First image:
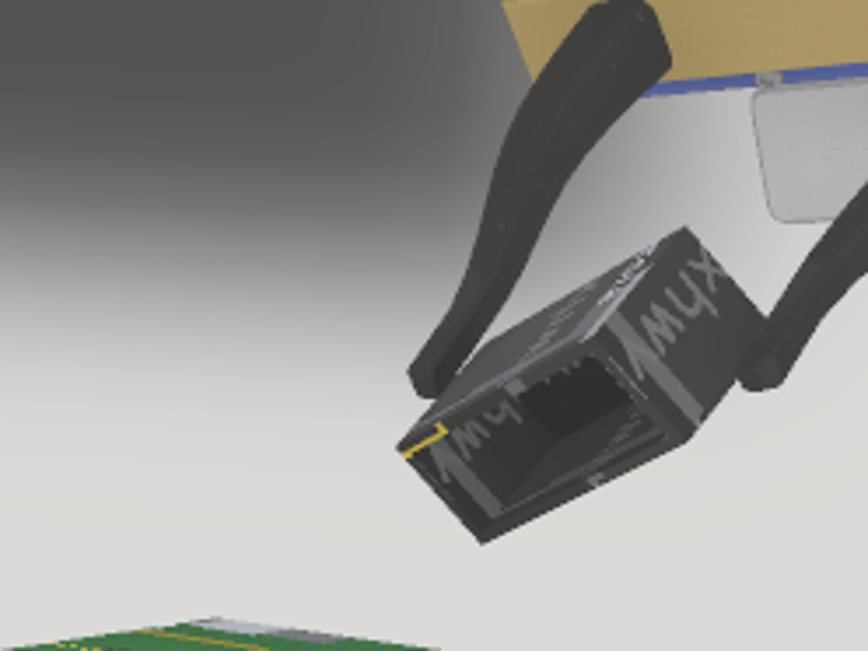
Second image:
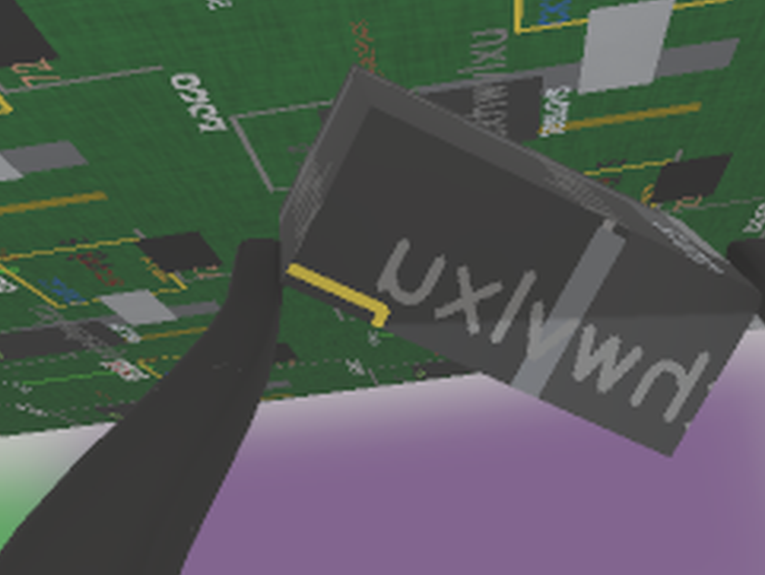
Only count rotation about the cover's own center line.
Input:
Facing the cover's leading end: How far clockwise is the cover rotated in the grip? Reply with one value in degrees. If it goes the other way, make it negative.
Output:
-26
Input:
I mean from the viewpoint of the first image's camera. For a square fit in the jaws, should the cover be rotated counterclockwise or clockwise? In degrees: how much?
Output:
Clockwise, 26°
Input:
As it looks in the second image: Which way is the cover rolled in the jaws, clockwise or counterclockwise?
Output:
Clockwise
